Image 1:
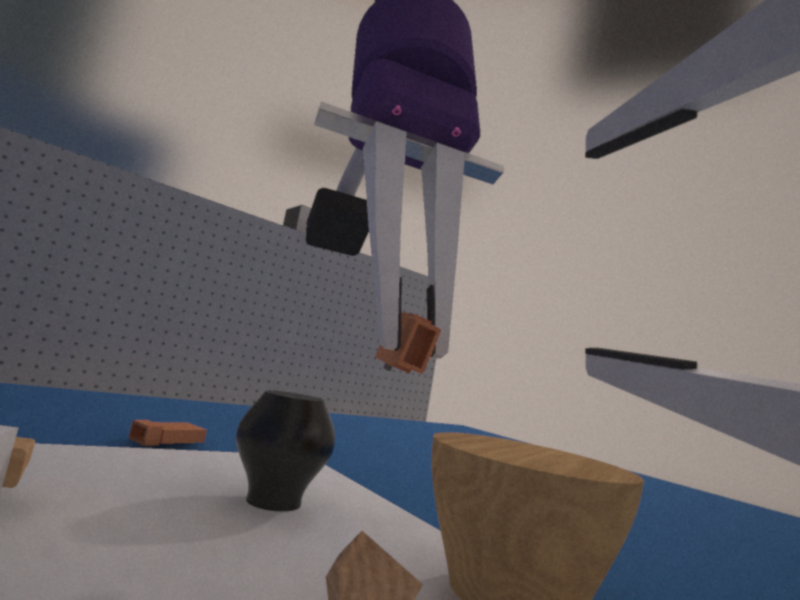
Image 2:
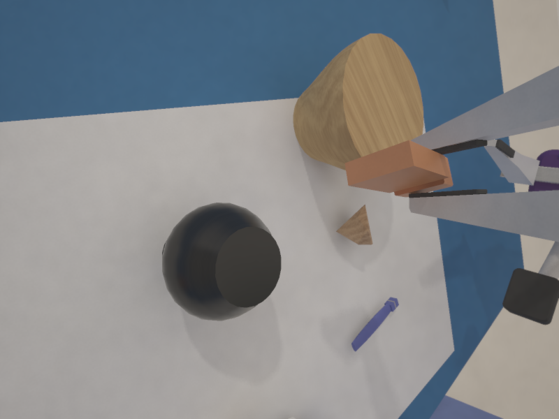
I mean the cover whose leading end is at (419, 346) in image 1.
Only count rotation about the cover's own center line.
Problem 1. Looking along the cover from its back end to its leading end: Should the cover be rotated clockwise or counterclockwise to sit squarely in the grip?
Clockwise
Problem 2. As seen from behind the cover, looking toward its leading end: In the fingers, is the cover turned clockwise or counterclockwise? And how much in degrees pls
Counterclockwise, 12 degrees
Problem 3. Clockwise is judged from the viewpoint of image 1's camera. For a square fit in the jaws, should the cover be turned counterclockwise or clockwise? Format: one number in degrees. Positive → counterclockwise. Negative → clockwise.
12
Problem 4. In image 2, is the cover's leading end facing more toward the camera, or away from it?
Away
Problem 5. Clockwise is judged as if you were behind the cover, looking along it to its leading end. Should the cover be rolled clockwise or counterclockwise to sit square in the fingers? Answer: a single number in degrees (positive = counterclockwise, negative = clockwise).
-12
